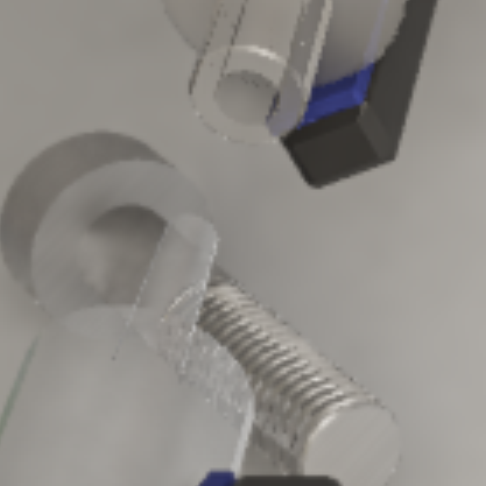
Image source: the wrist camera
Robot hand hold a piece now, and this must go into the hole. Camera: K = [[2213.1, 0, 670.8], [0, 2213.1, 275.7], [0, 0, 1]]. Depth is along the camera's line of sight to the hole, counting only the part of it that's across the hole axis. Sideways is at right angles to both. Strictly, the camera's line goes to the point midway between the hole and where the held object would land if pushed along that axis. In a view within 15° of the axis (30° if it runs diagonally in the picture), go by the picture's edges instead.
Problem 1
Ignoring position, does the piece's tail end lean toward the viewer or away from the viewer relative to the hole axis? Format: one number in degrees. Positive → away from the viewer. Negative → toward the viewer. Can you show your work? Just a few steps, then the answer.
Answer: If it were straight, the piece would be seen about 38° from end-on
It's seen about 40° from end-on
Its tail end leans 40 - 38 = 2° away from the viewer, so its tip points toward the viewer
=> +2
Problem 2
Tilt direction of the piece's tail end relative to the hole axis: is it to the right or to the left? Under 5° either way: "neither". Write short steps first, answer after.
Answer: Tip at (191, 235)
20 mm back along its center line: (140, 389)
If it were straight, that would be at (145, 383)
The difference has a component of 3.9 px to the left
At about 12.89 px/mm, that's 3.9 / 12.89 = 0.3 mm
Its tail end leans asin(0.3 / 20) = 1° that way, so its tip points to the right
=> neither
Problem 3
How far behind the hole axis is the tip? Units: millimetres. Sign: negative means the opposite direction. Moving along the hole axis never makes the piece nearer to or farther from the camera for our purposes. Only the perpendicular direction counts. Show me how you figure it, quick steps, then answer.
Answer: Tip at (191, 235), hole at (247, 97)
Gap along the axis ≈ 23.6 mm
Pushed straight in, it lands at (236, 90)
Its miss has a component of 4.0 px toward the viewer
Scale that way ≈ 8.72 px/mm
Offset = 4.0 / 8.72 = 0.5 mm
=> -0.5
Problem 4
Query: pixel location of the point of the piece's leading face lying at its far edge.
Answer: (185, 254)
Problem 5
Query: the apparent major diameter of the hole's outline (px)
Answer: 65 px
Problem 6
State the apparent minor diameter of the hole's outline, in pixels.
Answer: 53 px
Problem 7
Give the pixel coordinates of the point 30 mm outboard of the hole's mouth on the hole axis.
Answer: (190, 288)
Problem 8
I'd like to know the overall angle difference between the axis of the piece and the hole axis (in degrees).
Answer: 2°
